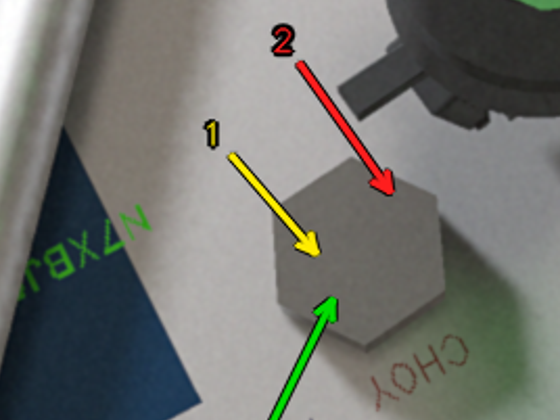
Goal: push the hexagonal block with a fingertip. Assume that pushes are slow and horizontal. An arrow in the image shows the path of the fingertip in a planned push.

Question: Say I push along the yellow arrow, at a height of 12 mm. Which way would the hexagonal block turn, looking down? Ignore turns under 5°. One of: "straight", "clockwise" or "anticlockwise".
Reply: anticlockwise
